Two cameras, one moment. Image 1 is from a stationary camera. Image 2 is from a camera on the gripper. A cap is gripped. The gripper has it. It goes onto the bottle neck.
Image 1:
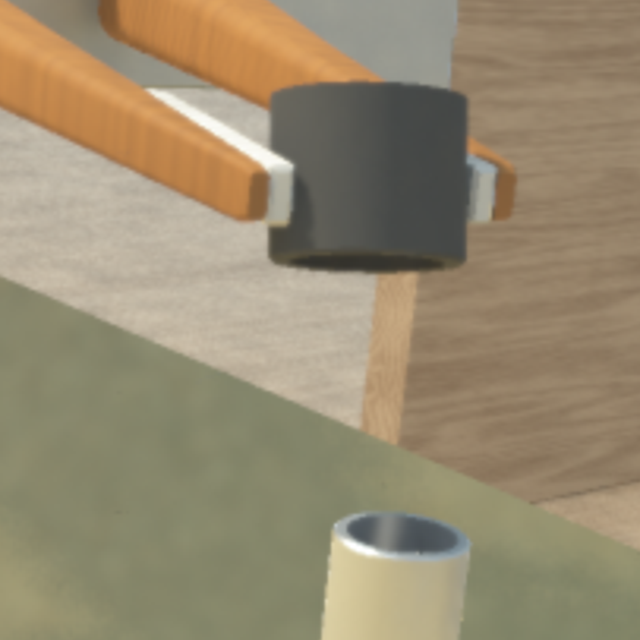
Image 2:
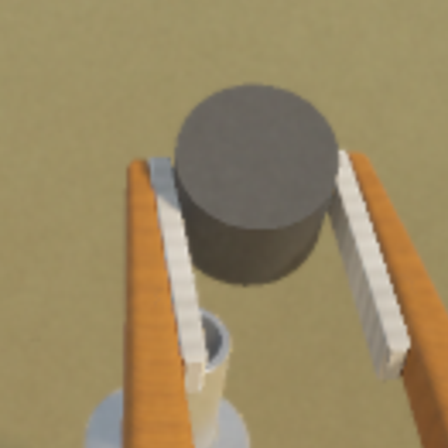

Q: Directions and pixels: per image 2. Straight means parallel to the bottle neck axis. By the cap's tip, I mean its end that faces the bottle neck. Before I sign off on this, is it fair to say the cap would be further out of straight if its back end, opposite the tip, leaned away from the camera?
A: No

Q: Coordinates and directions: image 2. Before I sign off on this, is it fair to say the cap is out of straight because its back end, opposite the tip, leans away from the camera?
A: No

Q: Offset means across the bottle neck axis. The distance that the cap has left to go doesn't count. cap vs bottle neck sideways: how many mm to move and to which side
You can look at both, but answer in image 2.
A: 5.5 mm, left

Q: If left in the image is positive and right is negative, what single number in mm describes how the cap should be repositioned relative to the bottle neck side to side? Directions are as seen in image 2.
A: +5.5 mm

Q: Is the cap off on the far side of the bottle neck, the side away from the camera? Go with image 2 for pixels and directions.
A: No

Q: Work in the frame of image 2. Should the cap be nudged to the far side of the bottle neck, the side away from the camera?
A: Yes
